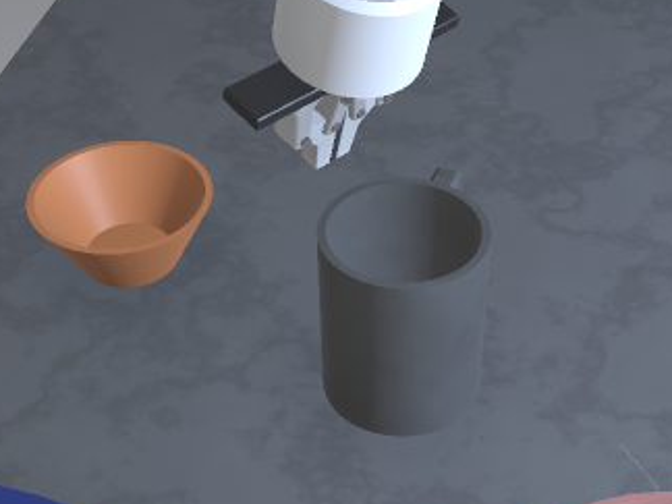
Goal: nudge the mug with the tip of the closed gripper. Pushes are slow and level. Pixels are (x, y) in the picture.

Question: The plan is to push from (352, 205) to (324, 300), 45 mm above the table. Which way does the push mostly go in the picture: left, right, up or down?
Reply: down

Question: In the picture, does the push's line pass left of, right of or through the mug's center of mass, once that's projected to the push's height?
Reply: Left of it

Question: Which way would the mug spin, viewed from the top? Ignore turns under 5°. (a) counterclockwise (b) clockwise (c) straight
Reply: a
